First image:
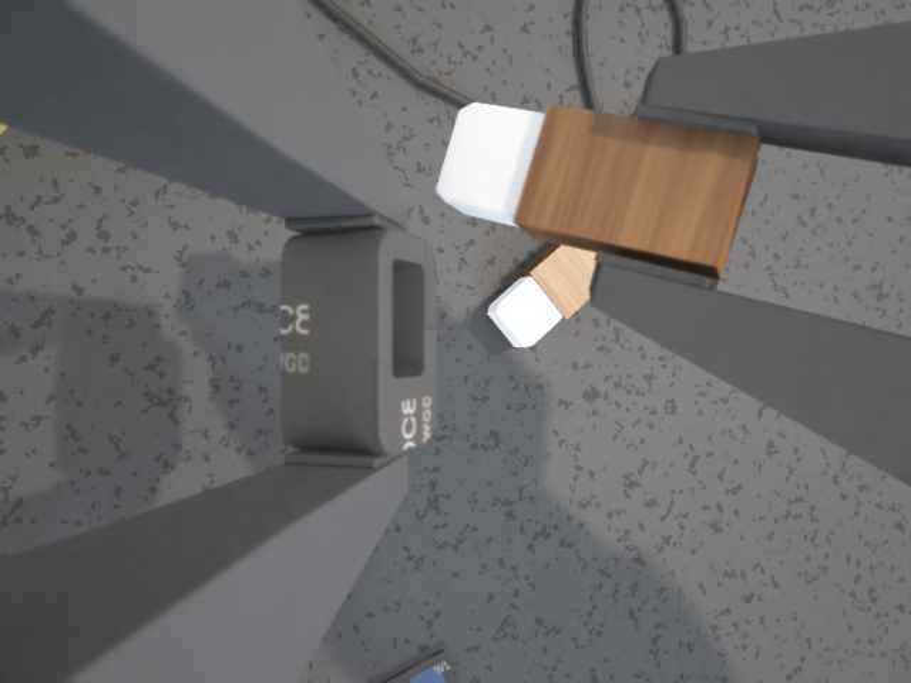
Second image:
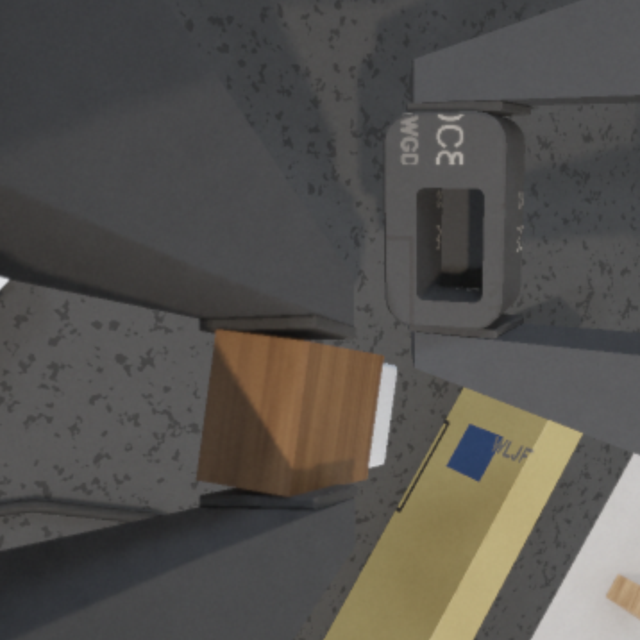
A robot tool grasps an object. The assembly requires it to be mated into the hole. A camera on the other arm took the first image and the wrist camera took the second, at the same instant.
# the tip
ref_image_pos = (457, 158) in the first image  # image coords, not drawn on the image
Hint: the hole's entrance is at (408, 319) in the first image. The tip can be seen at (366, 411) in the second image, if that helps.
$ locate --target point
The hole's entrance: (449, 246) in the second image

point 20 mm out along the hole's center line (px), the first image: (510, 317)
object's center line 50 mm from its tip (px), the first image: (701, 206)
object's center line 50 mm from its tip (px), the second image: (270, 412)
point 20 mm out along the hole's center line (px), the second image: (420, 257)
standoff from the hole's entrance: 3 mm
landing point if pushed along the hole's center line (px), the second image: (371, 407)
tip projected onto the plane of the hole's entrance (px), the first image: (443, 160)
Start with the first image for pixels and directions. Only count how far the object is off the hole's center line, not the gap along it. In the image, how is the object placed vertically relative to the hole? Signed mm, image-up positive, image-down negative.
+31 mm
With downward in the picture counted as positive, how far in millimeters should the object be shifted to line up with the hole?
+31 mm
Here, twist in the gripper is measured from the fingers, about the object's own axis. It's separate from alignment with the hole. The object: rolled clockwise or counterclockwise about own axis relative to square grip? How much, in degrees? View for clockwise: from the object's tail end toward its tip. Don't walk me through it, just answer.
clockwise, 9 degrees
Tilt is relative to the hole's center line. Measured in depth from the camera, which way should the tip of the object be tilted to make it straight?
Toward the camera
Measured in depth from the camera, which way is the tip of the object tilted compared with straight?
Away from the camera
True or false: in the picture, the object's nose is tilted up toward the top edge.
True
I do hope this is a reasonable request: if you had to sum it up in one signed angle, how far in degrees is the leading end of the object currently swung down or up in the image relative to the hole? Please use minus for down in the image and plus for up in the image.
+16°
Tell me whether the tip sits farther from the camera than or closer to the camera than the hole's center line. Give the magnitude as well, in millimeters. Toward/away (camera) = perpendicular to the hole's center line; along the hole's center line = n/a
farther, 22 mm
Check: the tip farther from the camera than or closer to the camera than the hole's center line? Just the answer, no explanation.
farther
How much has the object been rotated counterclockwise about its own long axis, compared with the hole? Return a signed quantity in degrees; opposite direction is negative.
-4
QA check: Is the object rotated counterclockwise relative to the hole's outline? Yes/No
No
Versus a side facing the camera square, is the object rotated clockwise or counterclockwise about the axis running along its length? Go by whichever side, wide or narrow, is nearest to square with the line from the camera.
clockwise
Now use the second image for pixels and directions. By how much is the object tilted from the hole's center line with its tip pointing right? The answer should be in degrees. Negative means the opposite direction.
-3
